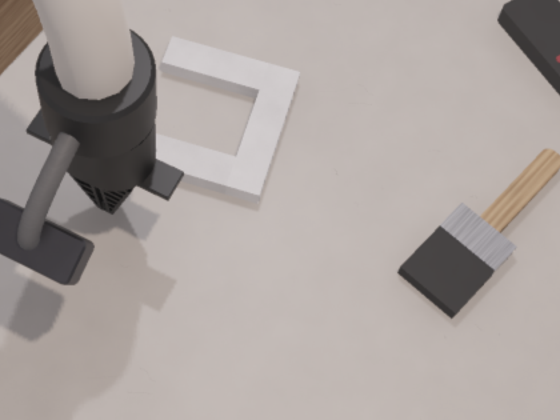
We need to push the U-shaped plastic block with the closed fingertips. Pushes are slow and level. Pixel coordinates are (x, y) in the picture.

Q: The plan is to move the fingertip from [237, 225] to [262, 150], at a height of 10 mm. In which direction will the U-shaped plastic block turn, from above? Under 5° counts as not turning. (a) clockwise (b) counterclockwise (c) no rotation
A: b
